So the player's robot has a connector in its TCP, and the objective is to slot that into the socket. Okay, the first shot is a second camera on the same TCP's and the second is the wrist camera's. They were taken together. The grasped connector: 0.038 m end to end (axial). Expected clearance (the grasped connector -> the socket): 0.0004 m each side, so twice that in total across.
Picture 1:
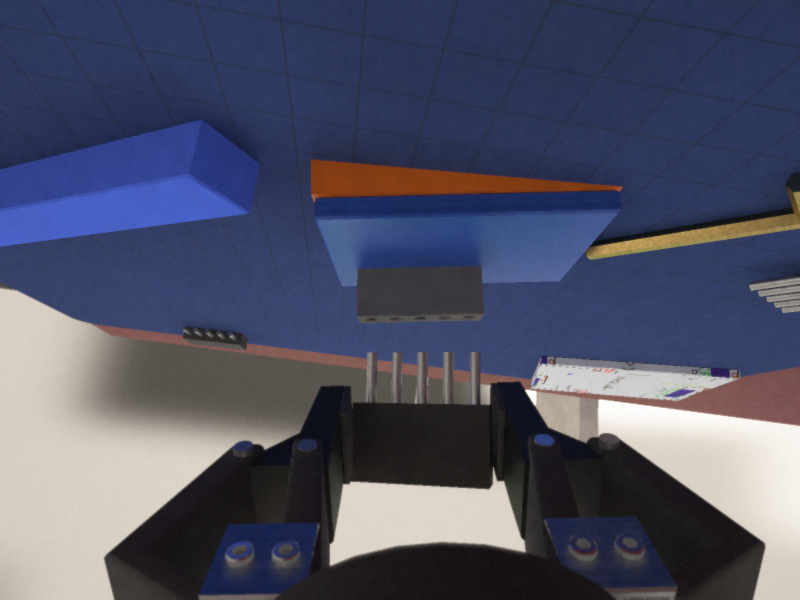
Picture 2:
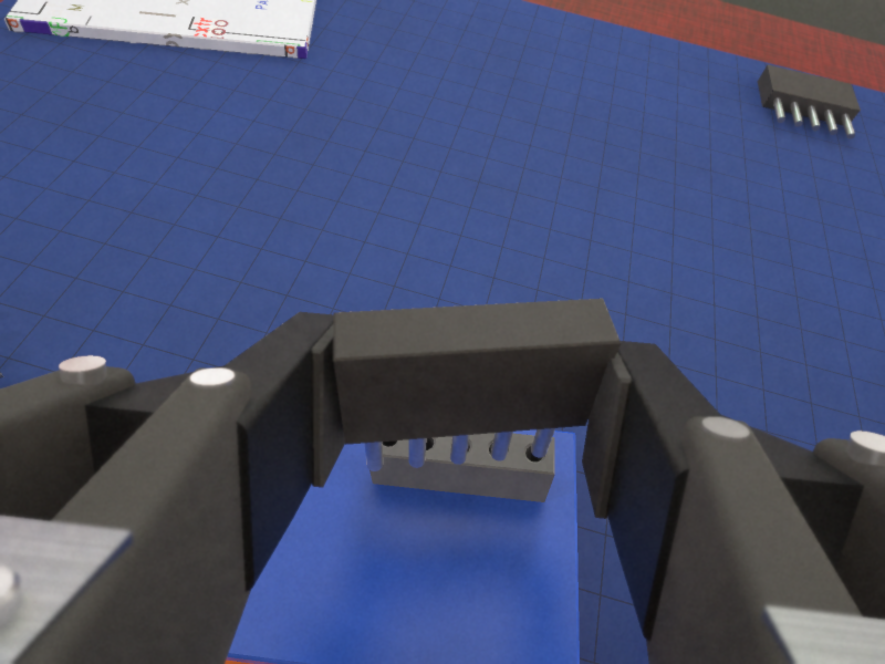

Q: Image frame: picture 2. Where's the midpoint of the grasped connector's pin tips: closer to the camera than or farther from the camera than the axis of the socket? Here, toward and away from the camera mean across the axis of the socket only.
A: closer
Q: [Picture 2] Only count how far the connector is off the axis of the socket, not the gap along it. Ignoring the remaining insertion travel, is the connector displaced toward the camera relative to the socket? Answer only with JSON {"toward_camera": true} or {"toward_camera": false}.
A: {"toward_camera": true}
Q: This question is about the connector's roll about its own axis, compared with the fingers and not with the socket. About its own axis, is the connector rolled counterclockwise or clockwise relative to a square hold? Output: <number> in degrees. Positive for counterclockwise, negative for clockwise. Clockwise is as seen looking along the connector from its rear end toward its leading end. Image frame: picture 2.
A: 13
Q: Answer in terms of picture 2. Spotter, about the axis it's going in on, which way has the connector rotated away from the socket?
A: Counterclockwise
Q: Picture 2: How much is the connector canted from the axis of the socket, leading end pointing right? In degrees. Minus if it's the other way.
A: -3
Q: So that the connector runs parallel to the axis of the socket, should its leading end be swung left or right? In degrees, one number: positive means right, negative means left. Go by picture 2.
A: 3
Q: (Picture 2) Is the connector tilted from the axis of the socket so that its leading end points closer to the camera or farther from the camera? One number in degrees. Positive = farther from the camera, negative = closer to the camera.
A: -4
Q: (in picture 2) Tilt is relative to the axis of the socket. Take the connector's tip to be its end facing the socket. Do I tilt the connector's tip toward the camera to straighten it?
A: No.
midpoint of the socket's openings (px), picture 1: (420, 318)
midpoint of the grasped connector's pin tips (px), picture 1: (422, 352)
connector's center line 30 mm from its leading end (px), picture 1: (421, 454)
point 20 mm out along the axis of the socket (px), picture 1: (422, 379)
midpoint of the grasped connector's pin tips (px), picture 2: (458, 457)
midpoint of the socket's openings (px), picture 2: (461, 445)
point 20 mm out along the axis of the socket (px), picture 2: (463, 399)
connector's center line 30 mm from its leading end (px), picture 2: (471, 361)
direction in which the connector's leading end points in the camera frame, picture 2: [-0.05, 0.65, 0.76]
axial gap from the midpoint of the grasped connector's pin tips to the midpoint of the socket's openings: 13 mm
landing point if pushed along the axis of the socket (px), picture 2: (456, 483)
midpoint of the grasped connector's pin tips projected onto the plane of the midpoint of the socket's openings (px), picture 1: (421, 311)
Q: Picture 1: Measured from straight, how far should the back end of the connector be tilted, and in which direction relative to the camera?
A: 4°, toward the camera
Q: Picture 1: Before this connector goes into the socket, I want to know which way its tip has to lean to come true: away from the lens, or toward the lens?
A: Away from the lens
